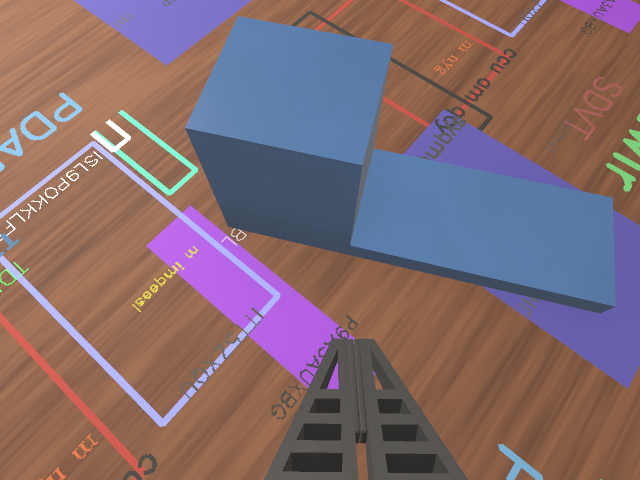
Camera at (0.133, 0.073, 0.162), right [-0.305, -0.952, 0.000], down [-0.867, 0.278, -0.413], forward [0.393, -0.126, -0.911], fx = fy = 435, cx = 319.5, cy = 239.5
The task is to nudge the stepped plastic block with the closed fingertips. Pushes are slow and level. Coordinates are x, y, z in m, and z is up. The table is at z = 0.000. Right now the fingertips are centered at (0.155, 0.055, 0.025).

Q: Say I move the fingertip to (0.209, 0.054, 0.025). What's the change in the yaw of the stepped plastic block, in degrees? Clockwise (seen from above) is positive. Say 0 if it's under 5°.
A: 6

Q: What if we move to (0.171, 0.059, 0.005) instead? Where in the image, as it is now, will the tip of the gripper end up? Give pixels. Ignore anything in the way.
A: (324, 318)

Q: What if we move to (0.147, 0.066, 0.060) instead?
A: (330, 363)

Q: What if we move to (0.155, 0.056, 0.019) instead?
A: (348, 348)

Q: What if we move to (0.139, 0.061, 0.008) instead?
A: (348, 408)

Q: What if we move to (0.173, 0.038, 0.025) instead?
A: (381, 277)
